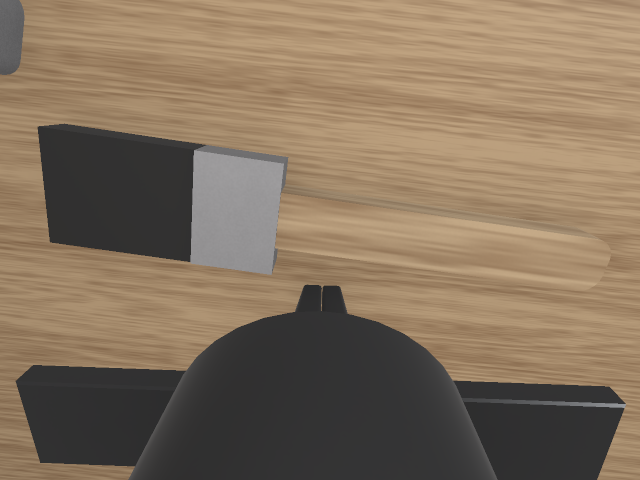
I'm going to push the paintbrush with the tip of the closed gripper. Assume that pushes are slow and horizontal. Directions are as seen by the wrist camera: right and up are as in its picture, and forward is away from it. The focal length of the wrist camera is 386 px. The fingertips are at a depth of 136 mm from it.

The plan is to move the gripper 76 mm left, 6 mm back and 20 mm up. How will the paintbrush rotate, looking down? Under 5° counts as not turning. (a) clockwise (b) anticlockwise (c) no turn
c
